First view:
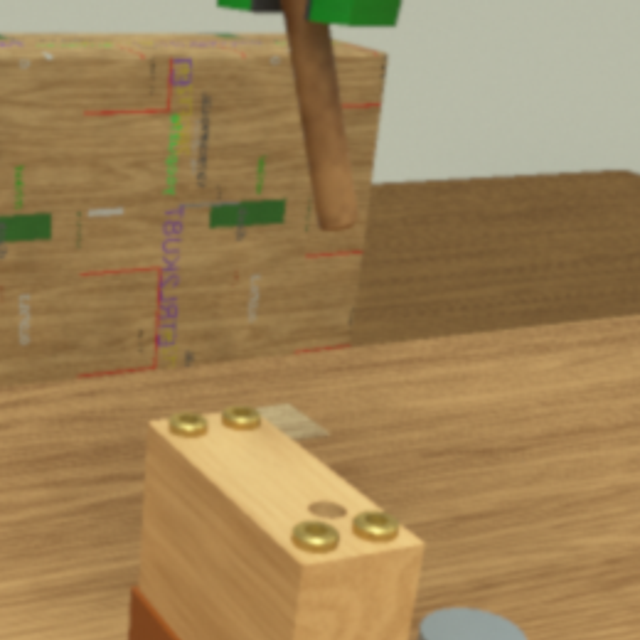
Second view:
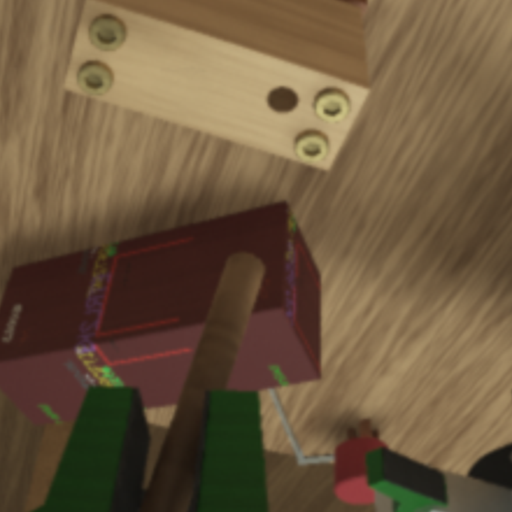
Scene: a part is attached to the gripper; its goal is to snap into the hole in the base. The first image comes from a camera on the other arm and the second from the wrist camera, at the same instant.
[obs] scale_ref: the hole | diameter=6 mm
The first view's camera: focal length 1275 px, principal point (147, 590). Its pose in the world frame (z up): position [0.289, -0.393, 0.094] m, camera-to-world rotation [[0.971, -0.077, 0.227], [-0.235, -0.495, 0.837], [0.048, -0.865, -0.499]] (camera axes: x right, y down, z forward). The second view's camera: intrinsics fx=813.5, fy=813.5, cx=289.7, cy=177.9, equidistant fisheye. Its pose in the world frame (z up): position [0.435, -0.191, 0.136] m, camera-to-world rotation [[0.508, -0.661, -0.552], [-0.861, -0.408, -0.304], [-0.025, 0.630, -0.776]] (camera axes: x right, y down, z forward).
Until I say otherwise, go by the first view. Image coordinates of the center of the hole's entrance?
(327, 509)
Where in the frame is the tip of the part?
(338, 226)
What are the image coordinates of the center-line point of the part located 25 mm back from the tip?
(308, 34)
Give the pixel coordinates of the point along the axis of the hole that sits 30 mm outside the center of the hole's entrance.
(352, 318)
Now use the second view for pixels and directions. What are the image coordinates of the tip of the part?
(247, 261)
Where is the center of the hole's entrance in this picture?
(282, 100)
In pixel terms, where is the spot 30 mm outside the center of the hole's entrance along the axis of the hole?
(276, 205)
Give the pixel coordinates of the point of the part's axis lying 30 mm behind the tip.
(185, 444)
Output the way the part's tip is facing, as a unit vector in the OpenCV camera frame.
[0.24, -0.73, 0.64]
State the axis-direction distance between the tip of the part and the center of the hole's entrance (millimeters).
42.1 mm
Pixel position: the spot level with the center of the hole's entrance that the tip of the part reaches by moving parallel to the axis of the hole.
(262, 102)
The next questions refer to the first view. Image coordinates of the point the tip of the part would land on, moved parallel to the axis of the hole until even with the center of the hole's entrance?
(305, 502)
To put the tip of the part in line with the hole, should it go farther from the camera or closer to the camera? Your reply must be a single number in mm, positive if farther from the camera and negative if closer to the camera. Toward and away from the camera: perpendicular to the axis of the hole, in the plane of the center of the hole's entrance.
-1.8
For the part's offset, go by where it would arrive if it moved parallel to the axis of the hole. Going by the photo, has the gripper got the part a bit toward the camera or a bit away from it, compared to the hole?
A bit away from the camera, 1.8 mm.
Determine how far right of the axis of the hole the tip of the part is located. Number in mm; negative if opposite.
-3.5
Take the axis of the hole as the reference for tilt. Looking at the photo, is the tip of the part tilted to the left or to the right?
To the right.
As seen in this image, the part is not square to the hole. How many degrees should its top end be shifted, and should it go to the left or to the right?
16 degrees, to the right
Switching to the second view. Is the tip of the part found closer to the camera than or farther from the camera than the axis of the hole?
farther
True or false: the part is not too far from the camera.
False
